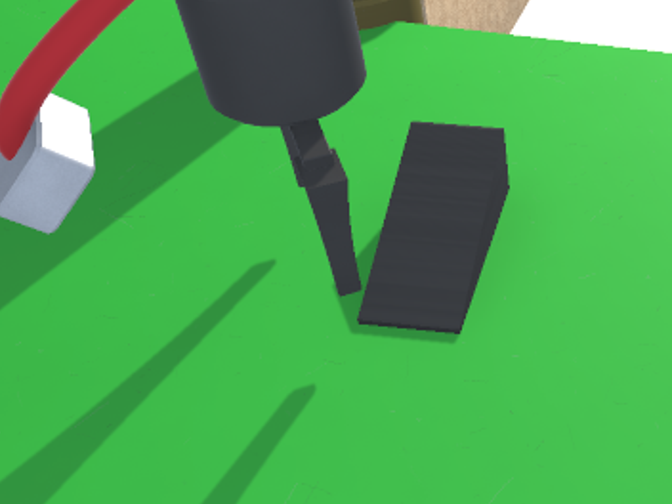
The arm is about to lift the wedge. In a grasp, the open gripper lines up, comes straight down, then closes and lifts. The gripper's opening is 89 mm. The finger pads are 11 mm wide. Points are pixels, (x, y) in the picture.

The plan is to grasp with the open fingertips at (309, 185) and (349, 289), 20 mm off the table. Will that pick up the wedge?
No.
